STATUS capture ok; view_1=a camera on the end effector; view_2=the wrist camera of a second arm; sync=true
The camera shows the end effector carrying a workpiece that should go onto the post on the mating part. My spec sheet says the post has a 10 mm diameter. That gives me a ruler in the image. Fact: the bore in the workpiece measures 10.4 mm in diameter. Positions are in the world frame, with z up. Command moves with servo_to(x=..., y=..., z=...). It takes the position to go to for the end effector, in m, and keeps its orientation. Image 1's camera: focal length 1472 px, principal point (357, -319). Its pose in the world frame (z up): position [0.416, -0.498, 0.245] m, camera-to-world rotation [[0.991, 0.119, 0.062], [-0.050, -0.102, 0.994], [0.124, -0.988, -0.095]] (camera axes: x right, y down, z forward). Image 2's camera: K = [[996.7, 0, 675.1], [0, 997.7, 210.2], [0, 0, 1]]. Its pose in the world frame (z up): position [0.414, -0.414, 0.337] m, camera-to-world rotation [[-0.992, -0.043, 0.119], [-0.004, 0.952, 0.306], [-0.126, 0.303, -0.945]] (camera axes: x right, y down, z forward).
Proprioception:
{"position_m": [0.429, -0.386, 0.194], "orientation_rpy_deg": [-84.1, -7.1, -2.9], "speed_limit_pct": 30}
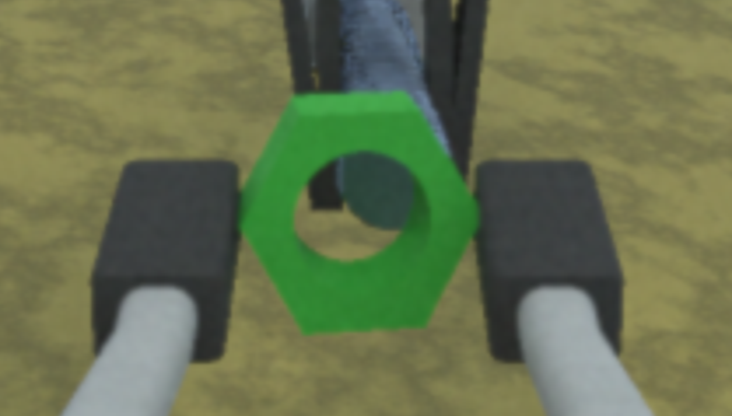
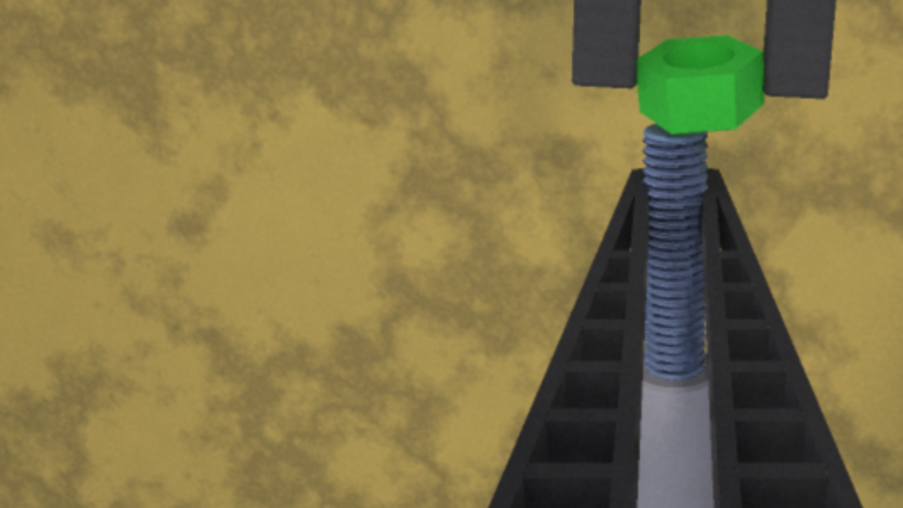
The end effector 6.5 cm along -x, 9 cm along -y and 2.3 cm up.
servo_to(x=0.364, y=-0.476, z=0.217)

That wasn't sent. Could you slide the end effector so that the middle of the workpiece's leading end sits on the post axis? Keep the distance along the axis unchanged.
servo_to(x=0.433, y=-0.386, z=0.195)
